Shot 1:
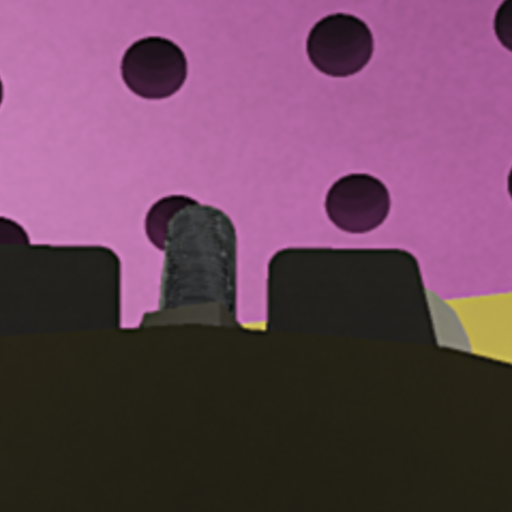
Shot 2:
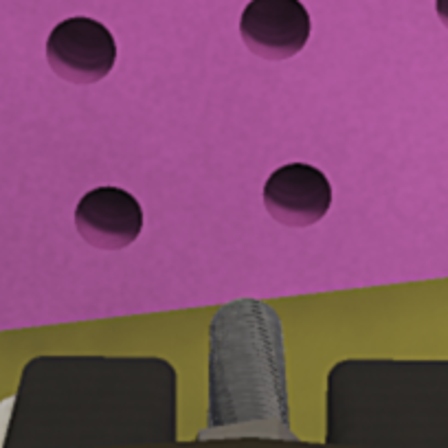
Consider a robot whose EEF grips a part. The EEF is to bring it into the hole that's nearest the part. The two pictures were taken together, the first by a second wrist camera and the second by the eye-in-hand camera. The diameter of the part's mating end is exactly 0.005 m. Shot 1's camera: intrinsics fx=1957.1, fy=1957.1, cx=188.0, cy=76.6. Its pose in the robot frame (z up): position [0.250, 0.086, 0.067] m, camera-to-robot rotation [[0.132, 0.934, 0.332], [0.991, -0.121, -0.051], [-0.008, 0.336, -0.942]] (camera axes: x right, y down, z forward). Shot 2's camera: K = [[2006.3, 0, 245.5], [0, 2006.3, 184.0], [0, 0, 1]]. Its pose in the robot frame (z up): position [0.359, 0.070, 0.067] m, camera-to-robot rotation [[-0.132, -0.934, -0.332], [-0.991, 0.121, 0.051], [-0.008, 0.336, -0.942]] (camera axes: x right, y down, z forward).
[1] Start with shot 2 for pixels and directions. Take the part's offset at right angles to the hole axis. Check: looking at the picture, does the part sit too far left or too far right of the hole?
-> Too far left

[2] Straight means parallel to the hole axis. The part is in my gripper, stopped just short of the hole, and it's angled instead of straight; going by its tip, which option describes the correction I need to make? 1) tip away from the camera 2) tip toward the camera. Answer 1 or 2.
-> 1

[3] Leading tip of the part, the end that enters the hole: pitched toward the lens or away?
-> Toward the lens

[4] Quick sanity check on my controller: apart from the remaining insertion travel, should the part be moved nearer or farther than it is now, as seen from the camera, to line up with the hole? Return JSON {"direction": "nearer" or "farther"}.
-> {"direction": "farther"}

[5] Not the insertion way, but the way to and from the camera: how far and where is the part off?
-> 1.6 mm too close to the camera

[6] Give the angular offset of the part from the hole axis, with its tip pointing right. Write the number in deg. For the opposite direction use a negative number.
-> -1
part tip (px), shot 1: (201, 236)
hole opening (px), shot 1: (154, 68)
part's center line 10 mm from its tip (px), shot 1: (197, 295)
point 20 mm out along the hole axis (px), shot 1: (147, 158)
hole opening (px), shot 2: (297, 195)
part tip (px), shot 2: (245, 329)
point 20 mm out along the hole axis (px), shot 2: (302, 289)
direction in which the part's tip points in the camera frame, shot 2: [-0.01, -0.37, 0.93]
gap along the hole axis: 30.5 mm
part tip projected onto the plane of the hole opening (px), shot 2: (248, 177)
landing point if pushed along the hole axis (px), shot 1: (201, 85)
